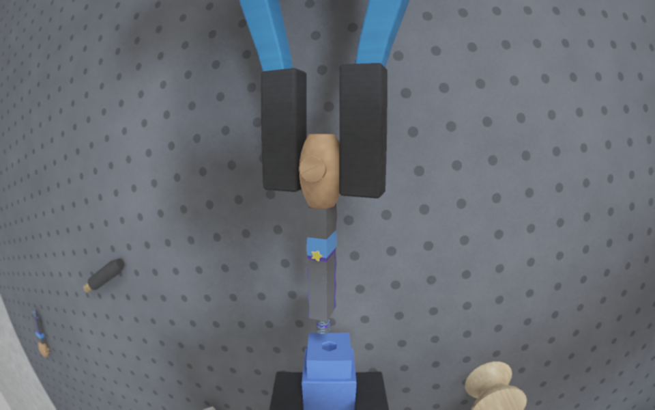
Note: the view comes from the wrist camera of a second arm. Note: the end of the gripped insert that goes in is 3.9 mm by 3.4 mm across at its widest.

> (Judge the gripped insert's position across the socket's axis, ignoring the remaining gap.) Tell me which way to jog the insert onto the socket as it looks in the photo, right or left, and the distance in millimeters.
Right, 1.7 millimeters

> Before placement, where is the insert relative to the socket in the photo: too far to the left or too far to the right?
It's too far to the left.
